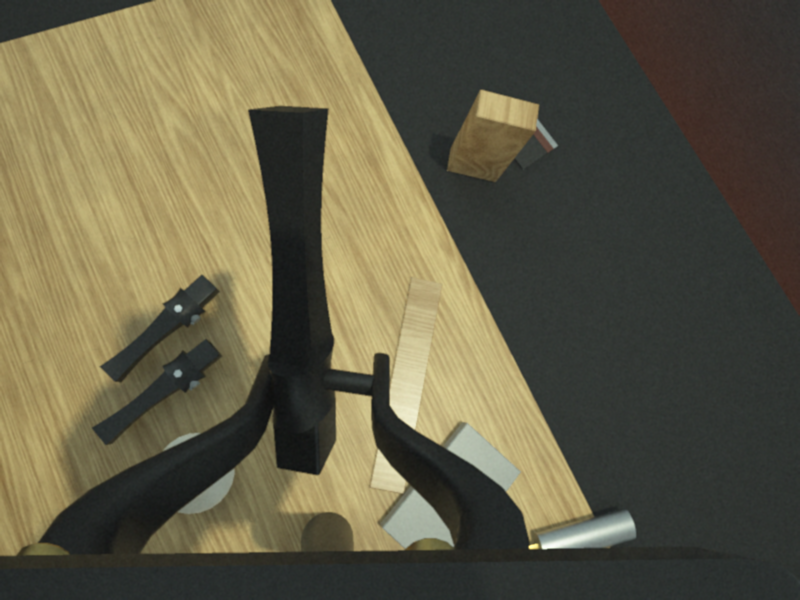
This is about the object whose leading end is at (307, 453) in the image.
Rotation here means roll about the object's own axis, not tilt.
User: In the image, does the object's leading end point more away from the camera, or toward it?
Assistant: away

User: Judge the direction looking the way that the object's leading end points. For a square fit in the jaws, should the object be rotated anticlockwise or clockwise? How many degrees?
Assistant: anticlockwise, 12°
